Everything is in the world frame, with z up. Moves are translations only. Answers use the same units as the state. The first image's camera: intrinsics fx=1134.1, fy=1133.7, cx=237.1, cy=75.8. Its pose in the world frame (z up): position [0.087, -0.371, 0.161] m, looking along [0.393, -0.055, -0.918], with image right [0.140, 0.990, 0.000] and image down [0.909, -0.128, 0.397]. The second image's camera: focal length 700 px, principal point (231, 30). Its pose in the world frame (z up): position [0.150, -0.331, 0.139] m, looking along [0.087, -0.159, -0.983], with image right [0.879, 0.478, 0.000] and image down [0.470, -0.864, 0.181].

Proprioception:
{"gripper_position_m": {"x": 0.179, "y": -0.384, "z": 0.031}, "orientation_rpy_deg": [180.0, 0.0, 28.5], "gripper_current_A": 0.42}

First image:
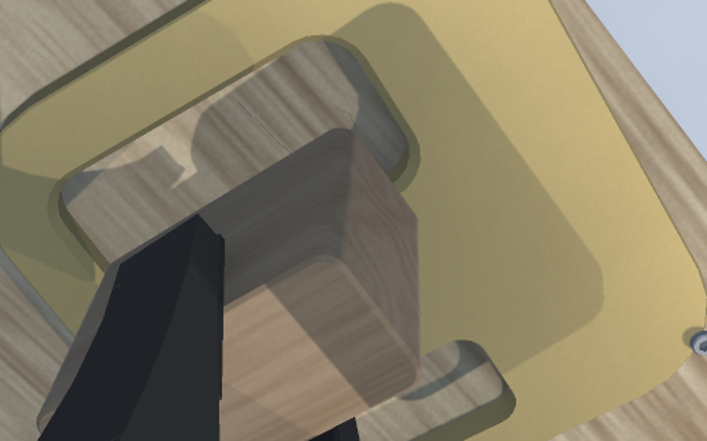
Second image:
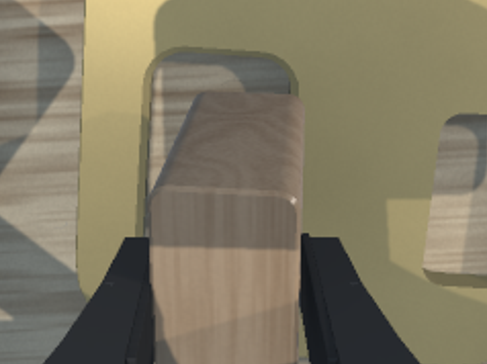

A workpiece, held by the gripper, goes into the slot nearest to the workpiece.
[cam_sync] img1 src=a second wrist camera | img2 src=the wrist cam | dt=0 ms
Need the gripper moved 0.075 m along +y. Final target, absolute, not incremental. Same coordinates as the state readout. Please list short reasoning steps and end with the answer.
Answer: Now at {"x": 0.179, "y": -0.384, "z": 0.031}
Move by {"x": 0.000, "y": 0.075, "z": 0.000}
x: 0.179 + 0.000 = 0.179
y: -0.384 + 0.075 = -0.309
z: 0.031 + 0.000 = 0.031
Final answer: {"x": 0.179, "y": -0.309, "z": 0.031}

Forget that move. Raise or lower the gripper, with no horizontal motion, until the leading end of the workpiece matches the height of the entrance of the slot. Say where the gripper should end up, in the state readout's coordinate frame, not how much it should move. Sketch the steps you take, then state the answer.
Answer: Now at {"x": 0.179, "y": -0.384, "z": 0.031}
Move by {"x": 0.000, "y": 0.000, "z": -0.010}
x: 0.179 + 0.000 = 0.179
y: -0.384 + 0.000 = -0.384
z: 0.031 - 0.010 = 0.021
Final answer: {"x": 0.179, "y": -0.384, "z": 0.021}
